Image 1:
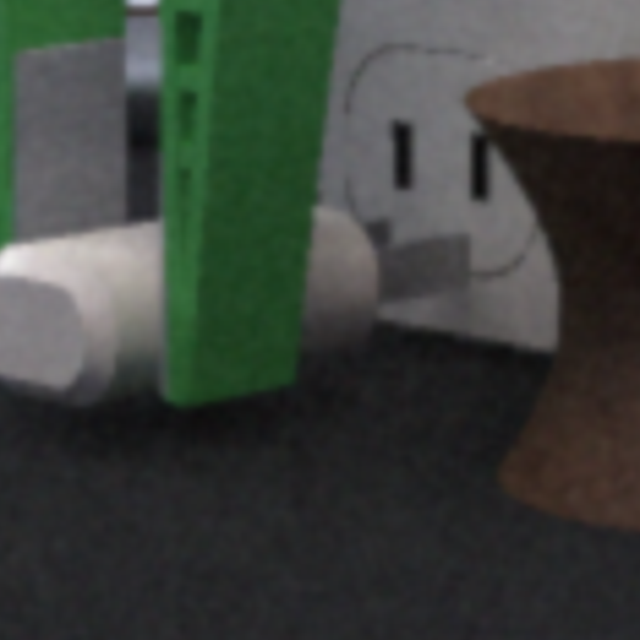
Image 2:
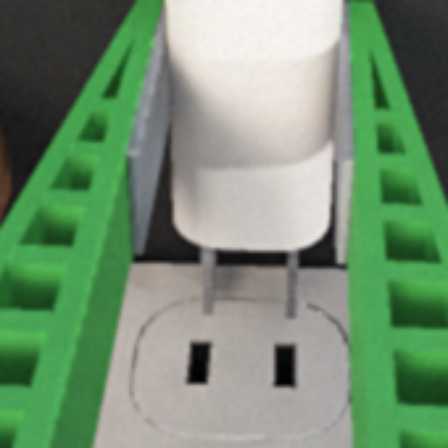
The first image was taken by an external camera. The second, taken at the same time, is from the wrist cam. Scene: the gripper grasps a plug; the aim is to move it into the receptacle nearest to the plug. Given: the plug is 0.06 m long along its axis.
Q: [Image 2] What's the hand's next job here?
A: Shift the plug 1 mm left and 10 mm toward the camera. Then guide it straight in.

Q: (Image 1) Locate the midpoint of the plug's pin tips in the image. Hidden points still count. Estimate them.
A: x=428, y=251

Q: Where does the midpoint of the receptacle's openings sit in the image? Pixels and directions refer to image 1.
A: x=440, y=161

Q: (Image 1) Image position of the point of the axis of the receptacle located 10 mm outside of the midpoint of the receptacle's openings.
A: x=378, y=172

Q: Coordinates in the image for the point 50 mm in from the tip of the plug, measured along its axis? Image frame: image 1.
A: x=98, y=316

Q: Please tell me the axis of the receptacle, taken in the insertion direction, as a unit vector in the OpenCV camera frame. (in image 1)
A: [0.68, -0.03, 0.73]

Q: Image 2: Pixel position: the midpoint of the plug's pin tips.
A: x=250, y=303

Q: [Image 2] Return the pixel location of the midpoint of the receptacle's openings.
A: x=241, y=363

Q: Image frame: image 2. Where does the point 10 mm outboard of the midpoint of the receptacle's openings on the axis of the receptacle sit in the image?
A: x=242, y=315

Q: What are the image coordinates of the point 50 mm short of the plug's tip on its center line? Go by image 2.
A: x=253, y=32

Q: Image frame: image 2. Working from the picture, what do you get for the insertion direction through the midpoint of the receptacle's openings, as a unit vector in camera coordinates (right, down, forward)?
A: [-0.02, 0.87, 0.49]

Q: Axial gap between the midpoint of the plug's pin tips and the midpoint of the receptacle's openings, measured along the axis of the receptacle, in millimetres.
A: 1 mm

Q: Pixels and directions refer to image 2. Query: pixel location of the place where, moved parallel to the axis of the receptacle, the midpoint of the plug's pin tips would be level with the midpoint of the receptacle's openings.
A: x=250, y=309

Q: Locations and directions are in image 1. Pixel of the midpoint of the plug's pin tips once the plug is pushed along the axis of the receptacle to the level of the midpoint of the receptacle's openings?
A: x=436, y=250

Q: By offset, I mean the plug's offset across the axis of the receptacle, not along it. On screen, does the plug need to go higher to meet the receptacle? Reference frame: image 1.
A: Yes
